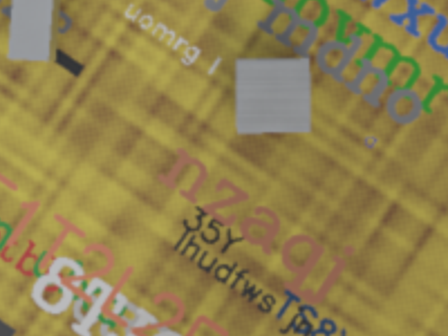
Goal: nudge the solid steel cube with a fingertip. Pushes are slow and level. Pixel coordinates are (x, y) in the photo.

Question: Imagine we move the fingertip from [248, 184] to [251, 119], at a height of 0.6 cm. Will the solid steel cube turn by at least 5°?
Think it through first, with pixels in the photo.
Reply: In the photo, it goes mostly up.
The center of mass is at [272, 94].
The push's line passes left of the center of mass.
Pushing up, left of the center of mass, turns it clockwise.
Answer: Yes.
